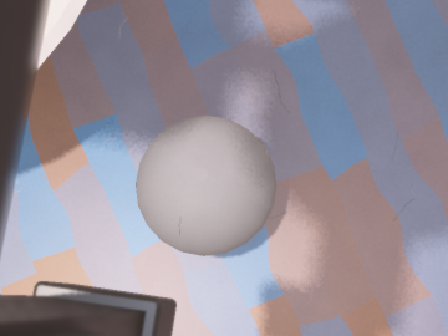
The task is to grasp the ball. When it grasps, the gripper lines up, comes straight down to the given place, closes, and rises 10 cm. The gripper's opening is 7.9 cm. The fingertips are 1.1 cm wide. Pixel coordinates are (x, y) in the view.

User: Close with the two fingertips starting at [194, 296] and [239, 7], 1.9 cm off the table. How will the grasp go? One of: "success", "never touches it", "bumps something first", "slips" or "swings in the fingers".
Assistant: success
